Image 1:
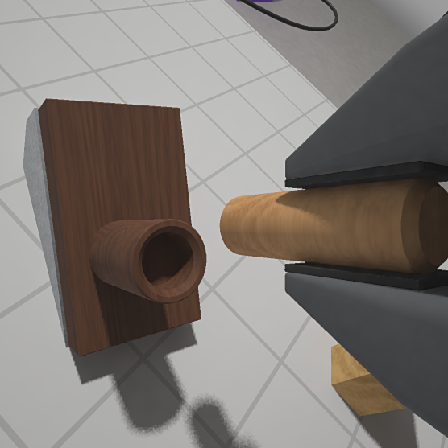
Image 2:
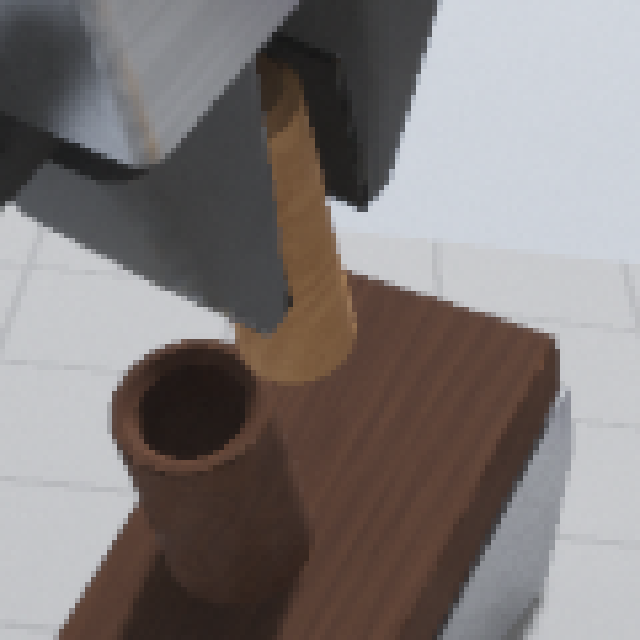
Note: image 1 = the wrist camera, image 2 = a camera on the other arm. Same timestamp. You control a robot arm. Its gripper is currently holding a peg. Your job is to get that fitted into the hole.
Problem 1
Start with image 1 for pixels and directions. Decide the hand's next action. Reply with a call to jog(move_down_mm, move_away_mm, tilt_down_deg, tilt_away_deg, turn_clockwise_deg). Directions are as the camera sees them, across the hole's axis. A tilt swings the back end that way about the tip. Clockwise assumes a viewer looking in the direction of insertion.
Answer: jog(9.8, -11.7, 0, 0, 0)
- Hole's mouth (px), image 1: [171, 261]
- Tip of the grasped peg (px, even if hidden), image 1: [240, 225]
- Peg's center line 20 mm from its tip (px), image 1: [304, 225]
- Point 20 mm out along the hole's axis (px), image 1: [219, 269]
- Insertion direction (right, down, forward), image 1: [-0.57, -0.01, 0.82]
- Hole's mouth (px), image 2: [189, 404]
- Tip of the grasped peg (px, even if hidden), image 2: [299, 341]
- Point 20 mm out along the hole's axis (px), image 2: [155, 309]
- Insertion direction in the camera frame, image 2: [0.18, 0.48, 0.86]
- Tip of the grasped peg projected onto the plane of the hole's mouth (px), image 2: [312, 391]
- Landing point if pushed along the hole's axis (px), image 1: [214, 225]
